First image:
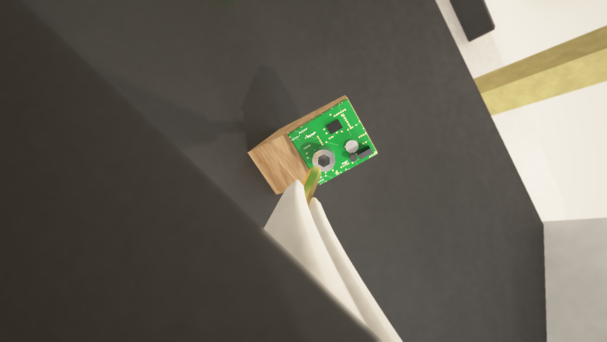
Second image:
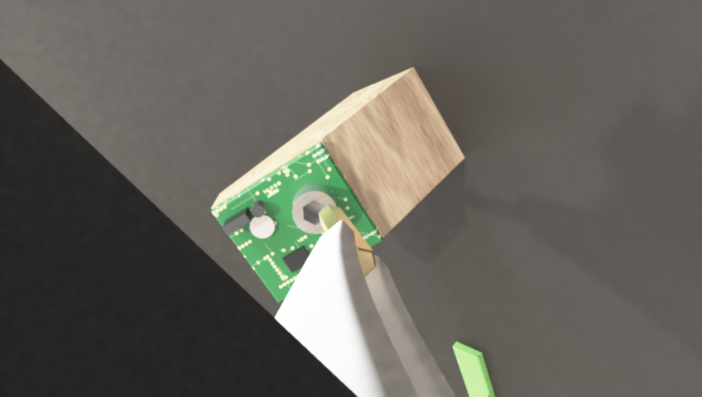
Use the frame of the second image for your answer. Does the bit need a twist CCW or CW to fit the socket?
It needs an 11° twist CW.
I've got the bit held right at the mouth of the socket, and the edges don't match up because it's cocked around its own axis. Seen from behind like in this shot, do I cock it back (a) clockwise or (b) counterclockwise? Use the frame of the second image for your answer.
a
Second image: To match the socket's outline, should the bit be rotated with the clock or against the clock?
with
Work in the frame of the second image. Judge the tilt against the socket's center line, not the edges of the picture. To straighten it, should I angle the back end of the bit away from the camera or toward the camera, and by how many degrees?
Away from the camera, 2 degrees
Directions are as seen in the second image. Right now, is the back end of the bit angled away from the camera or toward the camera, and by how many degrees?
Toward the camera, 2 degrees
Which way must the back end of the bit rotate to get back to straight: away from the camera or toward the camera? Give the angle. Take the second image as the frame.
Away from the camera, 2°
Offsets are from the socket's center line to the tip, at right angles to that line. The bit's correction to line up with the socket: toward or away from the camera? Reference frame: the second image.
Away
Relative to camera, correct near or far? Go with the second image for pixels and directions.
Far
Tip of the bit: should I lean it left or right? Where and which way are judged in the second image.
Right.
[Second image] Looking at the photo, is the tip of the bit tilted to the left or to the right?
To the left.
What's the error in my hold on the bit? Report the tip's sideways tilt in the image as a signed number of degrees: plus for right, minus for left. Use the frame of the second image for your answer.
-8°
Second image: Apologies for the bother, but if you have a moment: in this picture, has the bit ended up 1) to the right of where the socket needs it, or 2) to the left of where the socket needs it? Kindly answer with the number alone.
1
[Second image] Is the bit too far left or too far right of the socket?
right
